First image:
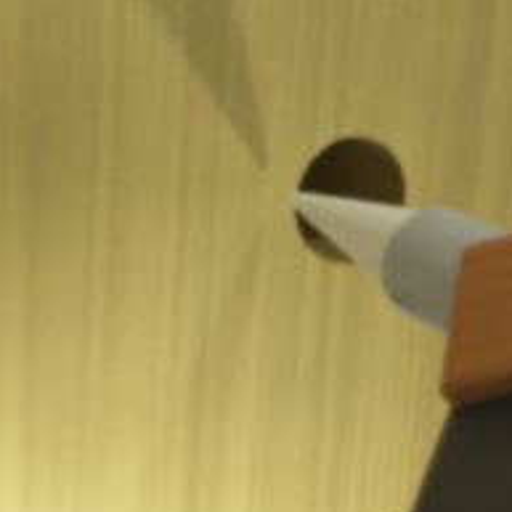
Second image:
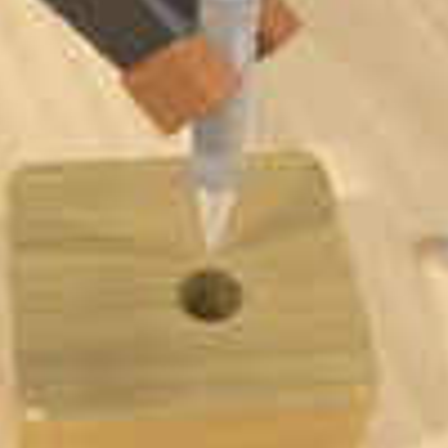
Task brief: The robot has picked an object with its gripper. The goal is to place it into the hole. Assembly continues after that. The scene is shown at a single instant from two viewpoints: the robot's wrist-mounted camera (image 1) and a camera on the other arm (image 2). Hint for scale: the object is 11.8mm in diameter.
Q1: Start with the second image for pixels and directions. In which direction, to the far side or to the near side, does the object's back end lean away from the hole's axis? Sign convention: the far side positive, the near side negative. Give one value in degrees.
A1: 0

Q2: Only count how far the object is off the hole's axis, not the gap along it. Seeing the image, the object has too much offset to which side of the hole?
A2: The left

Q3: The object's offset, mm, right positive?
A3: -1.1 mm

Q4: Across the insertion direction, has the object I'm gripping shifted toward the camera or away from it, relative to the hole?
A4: It has shifted away from the camera.

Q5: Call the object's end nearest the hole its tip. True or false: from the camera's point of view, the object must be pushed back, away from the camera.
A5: False
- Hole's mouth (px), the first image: (352, 201)
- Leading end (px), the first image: (291, 197)
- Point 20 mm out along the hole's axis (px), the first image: (456, 241)
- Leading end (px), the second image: (211, 250)
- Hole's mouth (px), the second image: (210, 295)
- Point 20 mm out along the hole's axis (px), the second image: (217, 240)
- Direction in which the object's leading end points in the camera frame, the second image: [0.00, 0.66, 0.75]
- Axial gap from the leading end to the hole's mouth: 3.3 mm
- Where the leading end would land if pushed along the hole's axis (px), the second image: (210, 259)
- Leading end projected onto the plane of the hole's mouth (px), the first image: (274, 190)
